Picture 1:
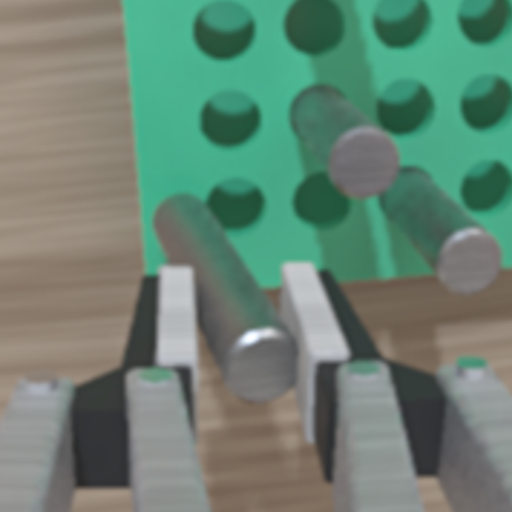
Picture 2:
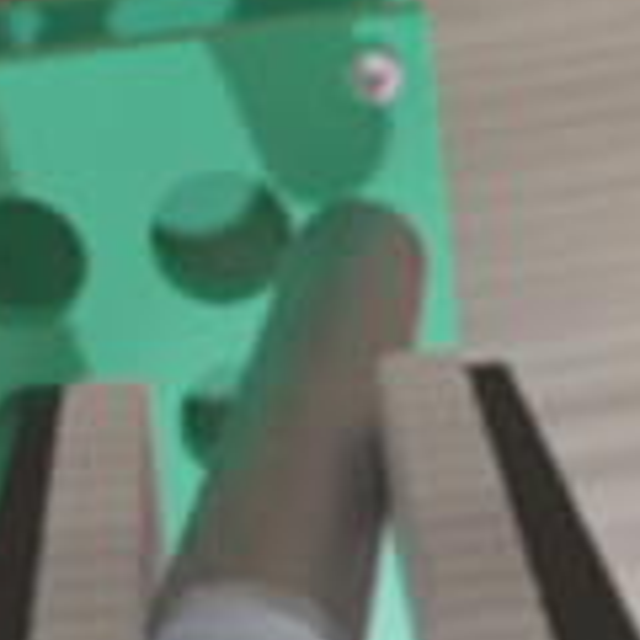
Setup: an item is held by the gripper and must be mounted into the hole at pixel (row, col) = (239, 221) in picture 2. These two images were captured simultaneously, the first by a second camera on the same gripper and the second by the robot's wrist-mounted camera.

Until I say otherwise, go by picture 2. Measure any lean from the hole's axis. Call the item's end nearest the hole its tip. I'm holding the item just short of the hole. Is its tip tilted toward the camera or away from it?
Away from the camera.
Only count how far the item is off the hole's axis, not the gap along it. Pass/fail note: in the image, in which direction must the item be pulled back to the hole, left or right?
Left
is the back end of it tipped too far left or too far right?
left
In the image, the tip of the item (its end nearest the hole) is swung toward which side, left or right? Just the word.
right
